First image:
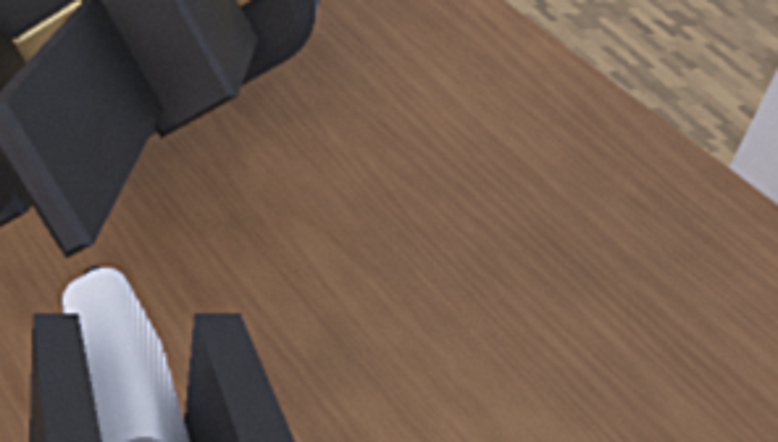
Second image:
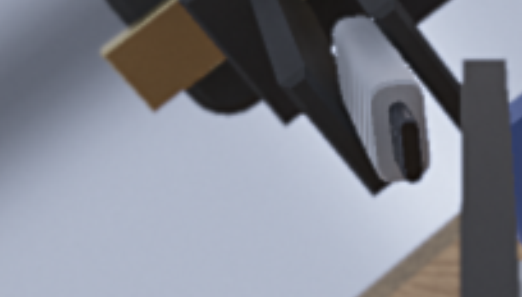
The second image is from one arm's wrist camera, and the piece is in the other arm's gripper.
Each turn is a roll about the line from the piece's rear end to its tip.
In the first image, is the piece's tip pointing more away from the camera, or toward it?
away
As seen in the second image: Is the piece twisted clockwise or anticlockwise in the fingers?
clockwise
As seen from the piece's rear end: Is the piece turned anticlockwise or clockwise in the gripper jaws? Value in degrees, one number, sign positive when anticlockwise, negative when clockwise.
30
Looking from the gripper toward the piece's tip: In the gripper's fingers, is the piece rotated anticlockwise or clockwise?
anticlockwise
